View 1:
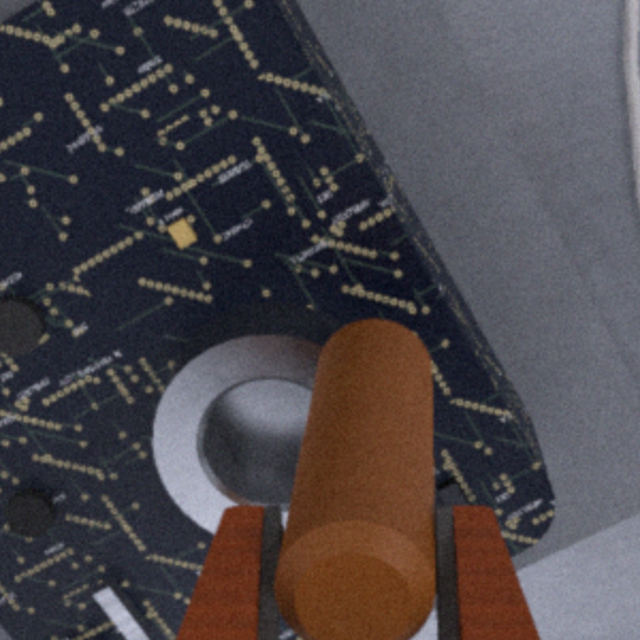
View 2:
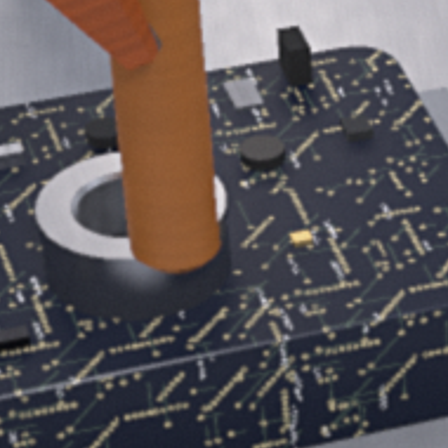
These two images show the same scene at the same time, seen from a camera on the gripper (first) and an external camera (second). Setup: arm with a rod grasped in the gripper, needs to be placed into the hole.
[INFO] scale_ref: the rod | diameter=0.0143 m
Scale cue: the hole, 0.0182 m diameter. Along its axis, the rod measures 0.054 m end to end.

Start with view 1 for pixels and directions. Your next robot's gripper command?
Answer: Swing the rod's tail end 3 degrees to the right, pivoting on its tip. Shift the rod 0.0126 m to the left and 0.0122 m further from the camera. Then guide it straight in.
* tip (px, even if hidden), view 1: (375, 366)
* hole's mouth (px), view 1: (271, 446)
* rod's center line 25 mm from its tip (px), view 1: (367, 455)
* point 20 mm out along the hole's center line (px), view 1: (261, 521)
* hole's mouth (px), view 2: (131, 203)
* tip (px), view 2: (176, 255)
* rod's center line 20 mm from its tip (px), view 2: (165, 147)
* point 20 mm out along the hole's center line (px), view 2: (118, 99)
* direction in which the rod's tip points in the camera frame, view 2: [-0.04, 0.76, 0.65]
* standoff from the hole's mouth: 0.0004 m
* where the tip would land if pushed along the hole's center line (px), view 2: (176, 257)
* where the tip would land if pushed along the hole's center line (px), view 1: (375, 365)
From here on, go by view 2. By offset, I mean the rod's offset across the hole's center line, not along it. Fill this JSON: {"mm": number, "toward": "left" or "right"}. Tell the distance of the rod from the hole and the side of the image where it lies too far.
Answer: {"mm": 6.2, "toward": "right"}
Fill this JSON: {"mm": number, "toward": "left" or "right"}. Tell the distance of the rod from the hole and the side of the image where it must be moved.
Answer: {"mm": 6.2, "toward": "left"}
